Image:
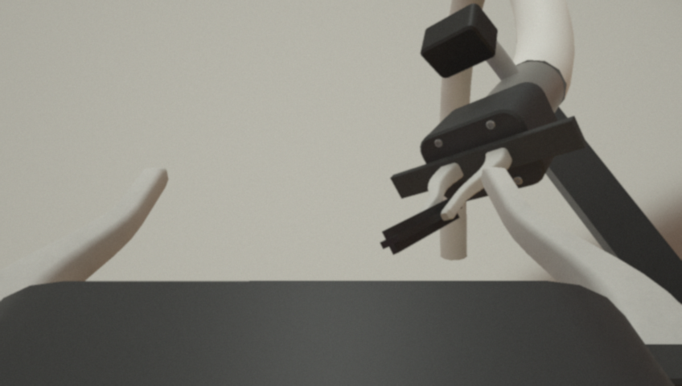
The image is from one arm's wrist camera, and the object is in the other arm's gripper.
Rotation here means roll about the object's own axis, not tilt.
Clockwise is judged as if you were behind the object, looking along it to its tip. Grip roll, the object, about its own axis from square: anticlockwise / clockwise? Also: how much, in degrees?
9.6° clockwise
